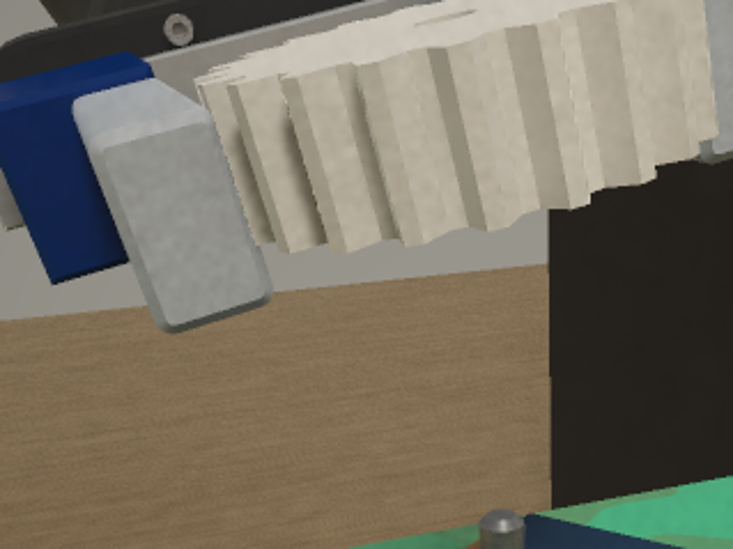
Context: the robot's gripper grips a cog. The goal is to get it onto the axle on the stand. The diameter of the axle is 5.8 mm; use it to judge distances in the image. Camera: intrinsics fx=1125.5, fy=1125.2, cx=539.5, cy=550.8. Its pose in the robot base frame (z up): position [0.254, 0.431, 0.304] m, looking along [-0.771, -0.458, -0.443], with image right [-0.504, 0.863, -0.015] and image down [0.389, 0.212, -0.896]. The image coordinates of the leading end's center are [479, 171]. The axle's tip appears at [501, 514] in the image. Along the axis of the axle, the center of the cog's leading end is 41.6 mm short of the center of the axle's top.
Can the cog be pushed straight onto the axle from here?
Not yet. Tilt the cog's tail end 11° right and 4° farther from the camera, pivoting on its leading end. Move the cog 1.2 mm right. Then push it straight on.
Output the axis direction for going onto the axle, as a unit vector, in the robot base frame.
[0.00, 0.00, -1.00]
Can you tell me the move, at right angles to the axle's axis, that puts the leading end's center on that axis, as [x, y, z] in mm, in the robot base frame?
[-0.3, 1.2, 0.0]
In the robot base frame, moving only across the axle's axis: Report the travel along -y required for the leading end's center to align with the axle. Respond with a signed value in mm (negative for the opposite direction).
-1.2
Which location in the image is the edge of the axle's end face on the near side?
[501, 520]
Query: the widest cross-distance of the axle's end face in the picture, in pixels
29 px
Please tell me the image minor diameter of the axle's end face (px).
12 px
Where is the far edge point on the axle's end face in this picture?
[500, 508]
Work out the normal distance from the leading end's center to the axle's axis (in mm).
1.2 mm
